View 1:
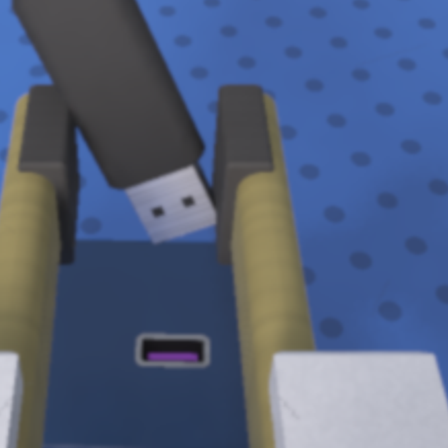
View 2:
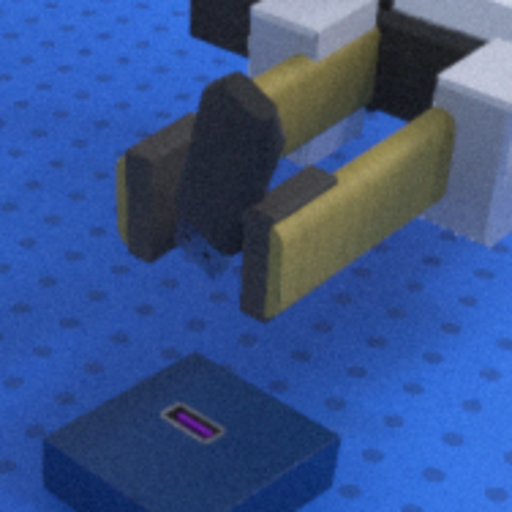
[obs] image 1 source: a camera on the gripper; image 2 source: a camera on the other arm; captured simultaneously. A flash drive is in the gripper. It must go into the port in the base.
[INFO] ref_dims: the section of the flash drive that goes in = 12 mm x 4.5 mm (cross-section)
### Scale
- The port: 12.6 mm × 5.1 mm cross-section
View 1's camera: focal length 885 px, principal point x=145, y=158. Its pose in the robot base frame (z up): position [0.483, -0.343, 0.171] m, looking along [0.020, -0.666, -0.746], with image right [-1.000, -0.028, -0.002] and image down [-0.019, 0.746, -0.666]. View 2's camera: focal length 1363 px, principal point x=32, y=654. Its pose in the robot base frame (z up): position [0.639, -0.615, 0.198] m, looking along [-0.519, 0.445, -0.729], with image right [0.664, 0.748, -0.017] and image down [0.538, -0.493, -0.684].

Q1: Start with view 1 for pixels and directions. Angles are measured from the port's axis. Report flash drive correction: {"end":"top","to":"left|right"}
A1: {"end":"top","to":"right"}

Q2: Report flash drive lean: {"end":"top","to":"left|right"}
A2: {"end":"top","to":"left"}

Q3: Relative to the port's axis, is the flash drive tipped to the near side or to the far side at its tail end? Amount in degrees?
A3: Far side, 19°

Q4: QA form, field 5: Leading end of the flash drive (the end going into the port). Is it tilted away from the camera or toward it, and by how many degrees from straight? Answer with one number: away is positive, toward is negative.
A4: -19°

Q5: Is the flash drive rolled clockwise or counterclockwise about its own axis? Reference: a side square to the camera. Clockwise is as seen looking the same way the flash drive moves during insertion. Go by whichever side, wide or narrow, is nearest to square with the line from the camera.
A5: Clockwise
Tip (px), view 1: x=187, y=226
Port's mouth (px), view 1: x=172, y=350
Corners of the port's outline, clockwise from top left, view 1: x=141, y=338, x=204, y=339, x=204, y=362, x=140, y=361
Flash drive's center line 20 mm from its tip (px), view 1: x=136, y=126
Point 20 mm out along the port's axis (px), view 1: x=175, y=294
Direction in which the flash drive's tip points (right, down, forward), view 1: [0.41, 0.80, 0.43]
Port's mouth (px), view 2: x=192, y=422
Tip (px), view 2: x=200, y=253
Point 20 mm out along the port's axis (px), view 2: x=199, y=344
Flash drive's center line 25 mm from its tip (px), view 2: x=222, y=184
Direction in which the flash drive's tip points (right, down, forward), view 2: [-0.04, 0.21, 0.98]
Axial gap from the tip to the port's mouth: 40 mm
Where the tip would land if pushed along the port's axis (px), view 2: x=186, y=419
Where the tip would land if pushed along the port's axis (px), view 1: x=180, y=350
